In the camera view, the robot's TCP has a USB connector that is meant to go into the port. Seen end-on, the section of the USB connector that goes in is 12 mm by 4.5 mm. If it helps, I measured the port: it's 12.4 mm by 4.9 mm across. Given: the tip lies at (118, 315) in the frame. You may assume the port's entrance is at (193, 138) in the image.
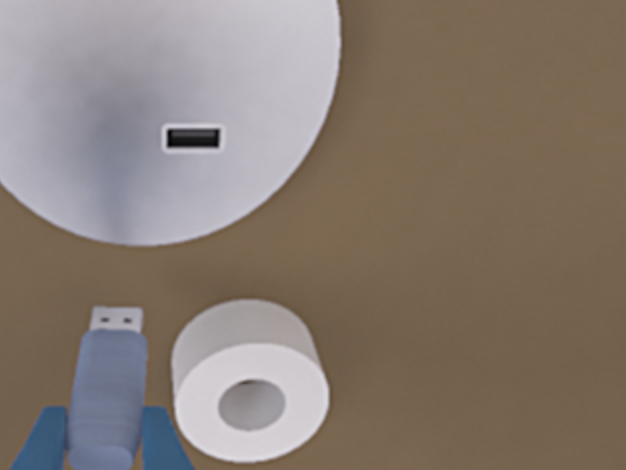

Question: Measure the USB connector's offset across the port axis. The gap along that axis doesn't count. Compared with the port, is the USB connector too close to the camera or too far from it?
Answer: Too far
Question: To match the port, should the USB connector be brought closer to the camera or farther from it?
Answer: Closer
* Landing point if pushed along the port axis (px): (118, 286)
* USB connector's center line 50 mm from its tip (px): (100, 458)
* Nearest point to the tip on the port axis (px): (197, 160)
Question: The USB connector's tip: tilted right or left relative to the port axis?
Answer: Right
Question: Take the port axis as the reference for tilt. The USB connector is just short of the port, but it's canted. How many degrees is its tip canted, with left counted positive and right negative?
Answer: -3°
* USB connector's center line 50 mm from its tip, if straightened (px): (115, 457)
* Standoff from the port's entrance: 13 mm
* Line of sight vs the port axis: 20°
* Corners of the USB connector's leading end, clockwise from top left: (93, 306), (142, 308), (142, 323), (93, 322)
